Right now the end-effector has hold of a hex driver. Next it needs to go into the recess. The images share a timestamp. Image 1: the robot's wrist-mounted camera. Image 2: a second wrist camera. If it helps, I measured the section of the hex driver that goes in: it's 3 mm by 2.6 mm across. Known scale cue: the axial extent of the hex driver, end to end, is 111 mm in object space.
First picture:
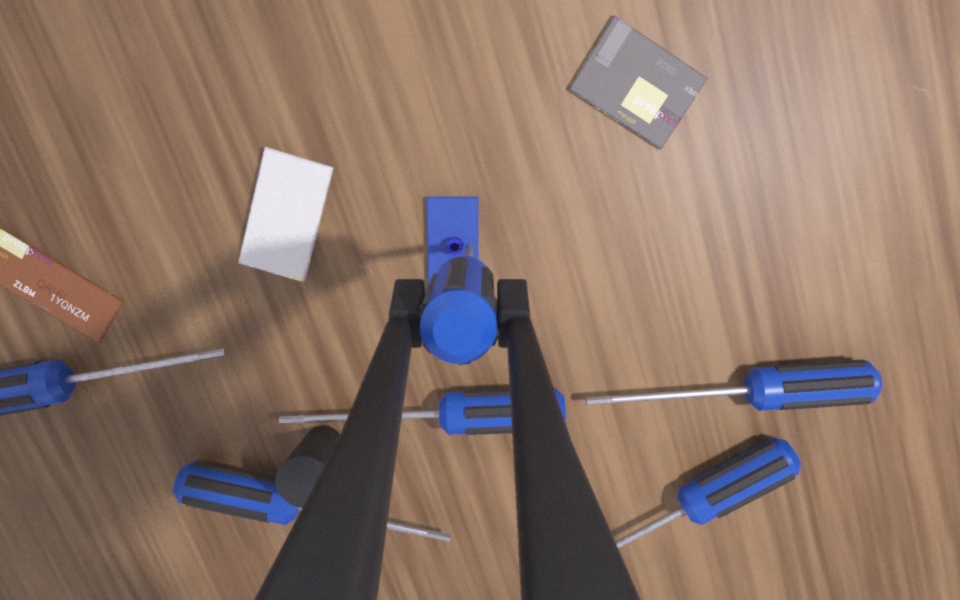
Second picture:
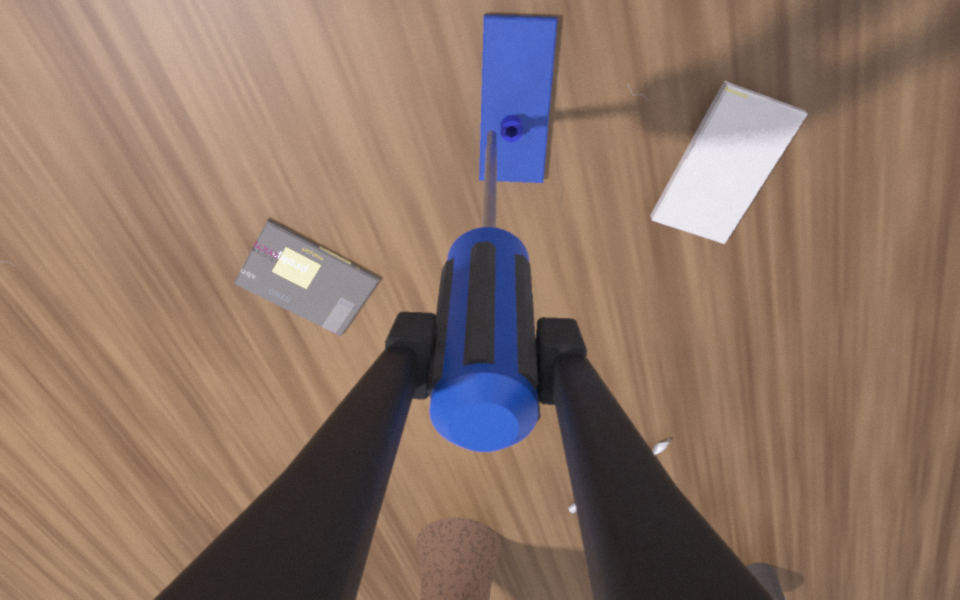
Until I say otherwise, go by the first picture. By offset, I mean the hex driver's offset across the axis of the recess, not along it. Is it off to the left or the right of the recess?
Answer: right

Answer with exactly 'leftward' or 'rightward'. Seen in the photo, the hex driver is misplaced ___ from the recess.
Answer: rightward

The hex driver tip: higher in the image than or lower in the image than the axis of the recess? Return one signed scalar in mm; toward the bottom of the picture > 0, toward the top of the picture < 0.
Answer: -0.4
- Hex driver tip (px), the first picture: [469, 246]
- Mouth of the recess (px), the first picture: [454, 247]
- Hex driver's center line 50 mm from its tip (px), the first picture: [465, 273]
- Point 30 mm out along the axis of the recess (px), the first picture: [451, 261]
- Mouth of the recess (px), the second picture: [511, 131]
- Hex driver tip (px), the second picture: [491, 134]
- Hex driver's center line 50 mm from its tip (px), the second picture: [489, 224]
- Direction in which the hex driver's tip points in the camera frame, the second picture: [0.03, -0.58, 0.81]
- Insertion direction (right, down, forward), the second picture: [0.03, -0.58, 0.81]
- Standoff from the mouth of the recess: 1.5 mm
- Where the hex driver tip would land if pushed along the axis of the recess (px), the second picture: [492, 132]
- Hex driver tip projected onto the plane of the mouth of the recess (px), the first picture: [469, 245]
